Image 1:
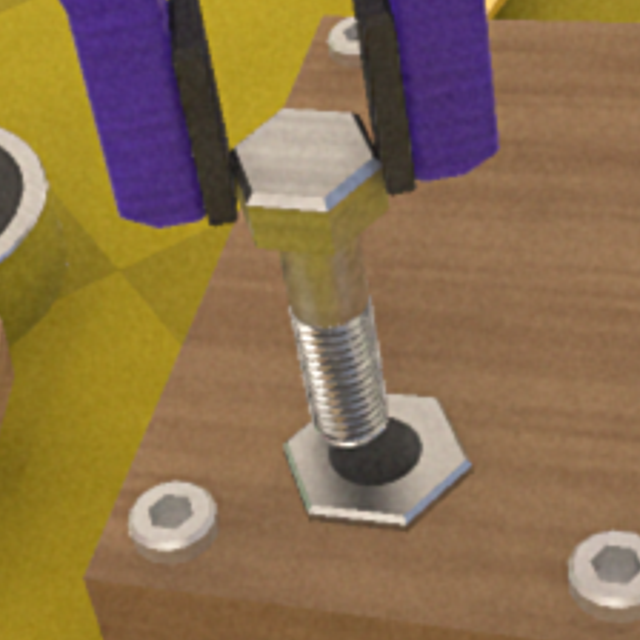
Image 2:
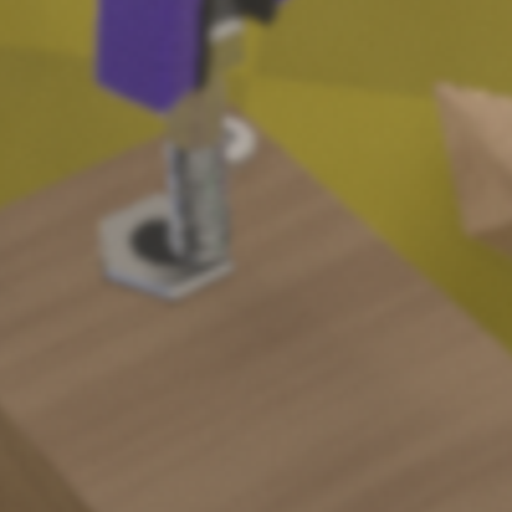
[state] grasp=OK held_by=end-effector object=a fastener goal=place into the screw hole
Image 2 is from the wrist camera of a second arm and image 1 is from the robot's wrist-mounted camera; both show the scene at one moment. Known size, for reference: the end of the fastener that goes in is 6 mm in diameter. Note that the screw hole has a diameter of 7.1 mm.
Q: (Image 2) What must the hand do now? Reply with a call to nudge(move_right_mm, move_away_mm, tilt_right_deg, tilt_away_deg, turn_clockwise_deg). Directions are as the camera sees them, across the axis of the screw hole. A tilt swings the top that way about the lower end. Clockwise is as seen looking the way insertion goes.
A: nudge(-3.6, 0.6, 4, -3, 0)
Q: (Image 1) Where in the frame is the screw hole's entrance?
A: [375, 450]
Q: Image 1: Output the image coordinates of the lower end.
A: [350, 418]
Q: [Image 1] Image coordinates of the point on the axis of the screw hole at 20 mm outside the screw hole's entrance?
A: [341, 250]
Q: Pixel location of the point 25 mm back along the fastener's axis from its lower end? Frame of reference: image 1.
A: [308, 185]
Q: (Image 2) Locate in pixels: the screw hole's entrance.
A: [164, 241]
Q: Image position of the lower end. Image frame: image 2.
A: [201, 244]
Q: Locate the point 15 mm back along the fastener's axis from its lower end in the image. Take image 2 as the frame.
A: [195, 121]
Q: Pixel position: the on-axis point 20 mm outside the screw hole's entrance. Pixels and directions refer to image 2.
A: [171, 83]
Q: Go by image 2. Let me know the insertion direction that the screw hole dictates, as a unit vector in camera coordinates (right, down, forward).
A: [-0.05, 0.85, 0.52]
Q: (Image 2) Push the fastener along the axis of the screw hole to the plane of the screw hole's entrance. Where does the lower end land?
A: [201, 247]
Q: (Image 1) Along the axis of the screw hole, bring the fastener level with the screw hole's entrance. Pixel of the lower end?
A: [351, 421]
